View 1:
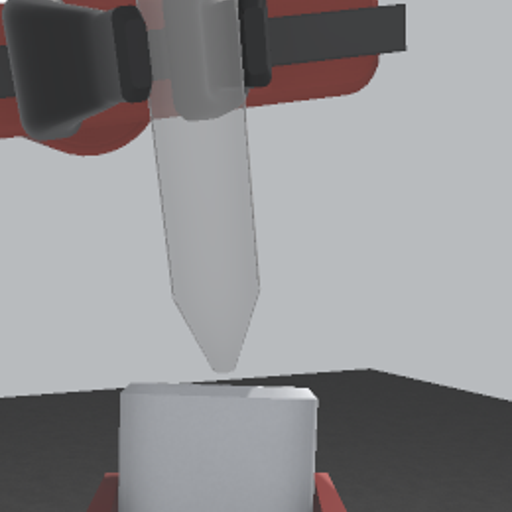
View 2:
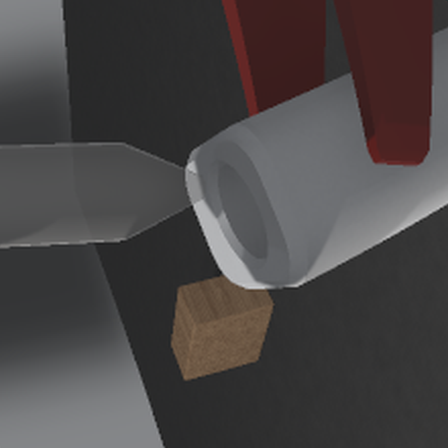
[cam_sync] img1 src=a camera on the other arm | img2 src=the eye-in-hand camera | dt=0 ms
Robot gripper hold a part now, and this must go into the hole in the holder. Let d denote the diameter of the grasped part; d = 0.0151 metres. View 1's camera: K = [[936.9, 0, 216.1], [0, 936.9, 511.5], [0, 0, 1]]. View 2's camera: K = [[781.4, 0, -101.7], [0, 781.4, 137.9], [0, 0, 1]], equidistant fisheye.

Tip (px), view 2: (200,187)
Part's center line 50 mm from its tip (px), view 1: (192,56)
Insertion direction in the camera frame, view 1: [-0.03, 0.99, 0.14]
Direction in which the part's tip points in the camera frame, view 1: [0.10, 0.89, 0.44]
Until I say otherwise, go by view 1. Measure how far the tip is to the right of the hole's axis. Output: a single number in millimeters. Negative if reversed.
2.7
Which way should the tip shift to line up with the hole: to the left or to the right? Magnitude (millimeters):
Left, 2.7 mm
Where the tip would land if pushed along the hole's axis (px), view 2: (215,181)
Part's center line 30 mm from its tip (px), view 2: (16,195)
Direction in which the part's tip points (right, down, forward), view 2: [1.00, -0.03, 0.05]
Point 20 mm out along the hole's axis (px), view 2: (122,265)
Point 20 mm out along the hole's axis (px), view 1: (212,273)
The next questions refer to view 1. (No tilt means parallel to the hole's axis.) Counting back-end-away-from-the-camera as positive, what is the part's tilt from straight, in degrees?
-18.1 degrees
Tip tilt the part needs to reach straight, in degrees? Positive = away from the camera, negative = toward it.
-18.1°
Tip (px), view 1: (224,370)
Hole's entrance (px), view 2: (236,215)
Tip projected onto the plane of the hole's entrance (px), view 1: (223,385)
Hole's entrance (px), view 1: (208,384)
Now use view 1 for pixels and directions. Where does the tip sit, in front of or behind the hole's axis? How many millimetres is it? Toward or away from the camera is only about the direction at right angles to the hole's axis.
In front, 6.4 mm
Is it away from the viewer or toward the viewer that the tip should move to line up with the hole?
Away
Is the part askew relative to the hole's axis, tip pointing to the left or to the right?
Right
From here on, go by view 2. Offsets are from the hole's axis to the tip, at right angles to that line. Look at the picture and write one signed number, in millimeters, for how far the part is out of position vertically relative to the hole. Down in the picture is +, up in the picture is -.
-6.3 mm
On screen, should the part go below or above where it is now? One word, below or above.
below
